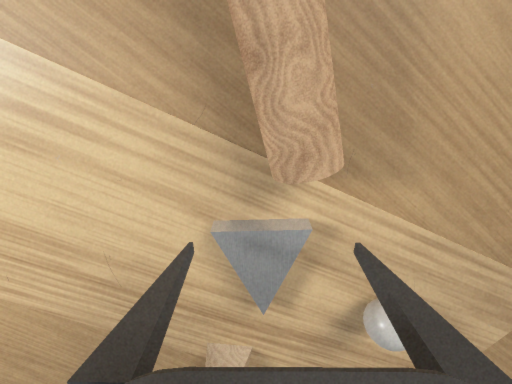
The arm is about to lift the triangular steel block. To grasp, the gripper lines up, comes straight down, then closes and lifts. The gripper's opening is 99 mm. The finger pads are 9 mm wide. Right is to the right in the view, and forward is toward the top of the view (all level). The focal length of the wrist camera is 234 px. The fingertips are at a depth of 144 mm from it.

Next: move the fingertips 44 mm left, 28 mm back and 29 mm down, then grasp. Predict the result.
A finger hits the triangular steel block on the way in.

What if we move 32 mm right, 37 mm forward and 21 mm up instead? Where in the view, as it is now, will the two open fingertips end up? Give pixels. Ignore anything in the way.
(241, 210) and (453, 210)

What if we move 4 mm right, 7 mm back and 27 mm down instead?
(208, 231) and (343, 231)
